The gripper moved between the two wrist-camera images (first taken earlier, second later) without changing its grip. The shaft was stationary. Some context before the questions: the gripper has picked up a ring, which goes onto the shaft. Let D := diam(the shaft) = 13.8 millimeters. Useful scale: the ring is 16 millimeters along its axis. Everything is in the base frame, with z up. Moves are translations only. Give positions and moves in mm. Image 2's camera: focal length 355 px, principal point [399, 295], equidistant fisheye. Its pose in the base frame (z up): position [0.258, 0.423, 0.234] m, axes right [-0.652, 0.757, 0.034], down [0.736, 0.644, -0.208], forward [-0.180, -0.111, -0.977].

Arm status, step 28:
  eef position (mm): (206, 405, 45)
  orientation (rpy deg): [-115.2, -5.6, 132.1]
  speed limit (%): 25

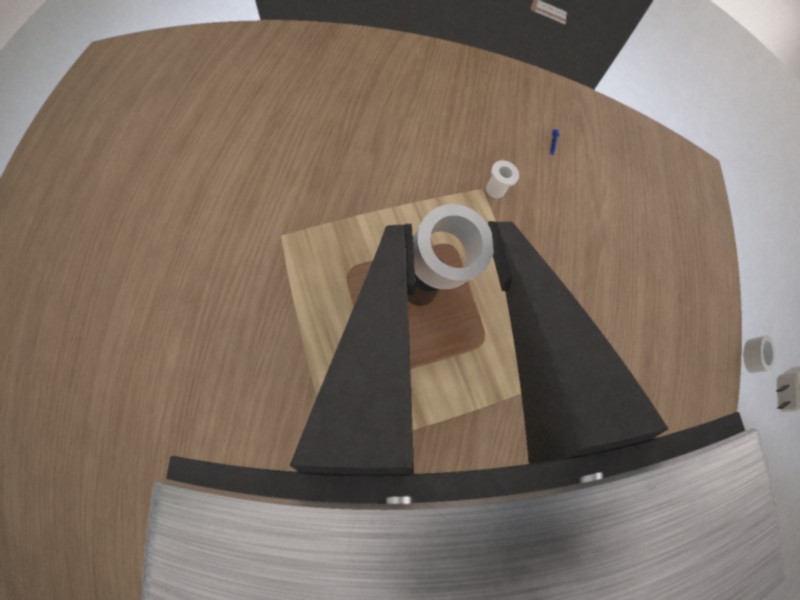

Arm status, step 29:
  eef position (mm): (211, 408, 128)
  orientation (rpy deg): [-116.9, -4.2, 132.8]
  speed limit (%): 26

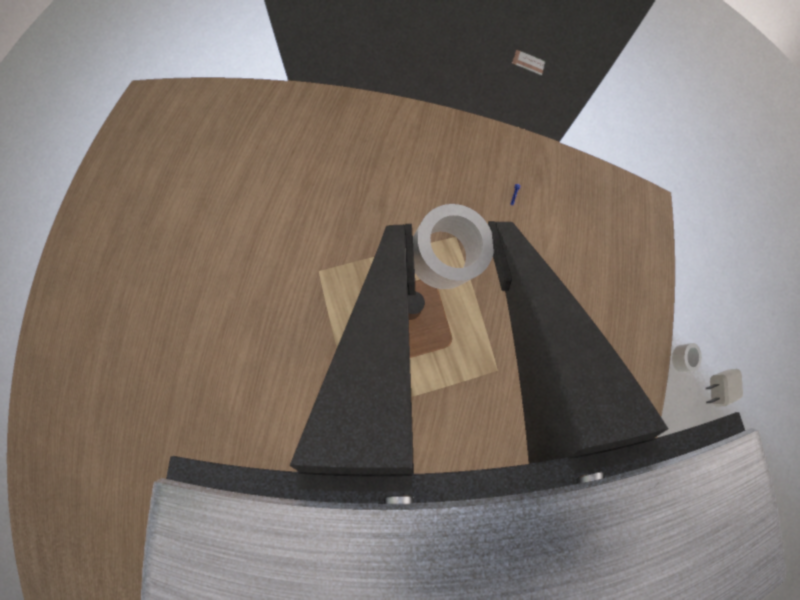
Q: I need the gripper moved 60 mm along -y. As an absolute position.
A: (211, 348, 128)
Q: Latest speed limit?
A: 26%
